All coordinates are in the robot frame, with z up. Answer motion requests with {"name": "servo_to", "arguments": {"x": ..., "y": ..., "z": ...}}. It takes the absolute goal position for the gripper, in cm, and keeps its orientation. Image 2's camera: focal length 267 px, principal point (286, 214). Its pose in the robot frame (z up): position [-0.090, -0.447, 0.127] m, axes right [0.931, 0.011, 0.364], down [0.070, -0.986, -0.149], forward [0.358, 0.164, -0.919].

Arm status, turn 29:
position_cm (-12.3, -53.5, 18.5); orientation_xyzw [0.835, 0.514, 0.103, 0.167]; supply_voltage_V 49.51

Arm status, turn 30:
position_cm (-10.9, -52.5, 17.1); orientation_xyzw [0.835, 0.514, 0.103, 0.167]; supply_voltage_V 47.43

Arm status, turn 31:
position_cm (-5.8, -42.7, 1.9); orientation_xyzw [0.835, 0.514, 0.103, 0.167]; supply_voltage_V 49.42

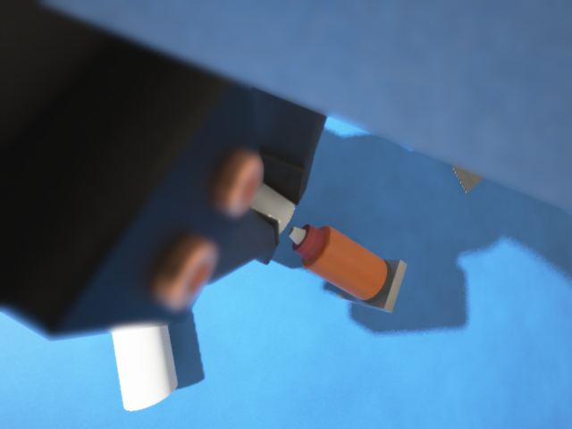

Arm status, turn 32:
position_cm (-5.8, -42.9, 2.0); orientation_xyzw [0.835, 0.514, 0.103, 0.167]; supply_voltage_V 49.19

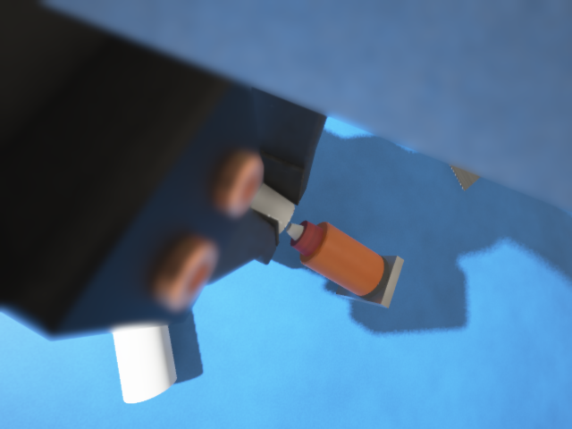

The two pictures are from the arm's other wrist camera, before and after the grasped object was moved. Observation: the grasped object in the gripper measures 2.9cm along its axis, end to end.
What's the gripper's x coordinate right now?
-5.8 cm
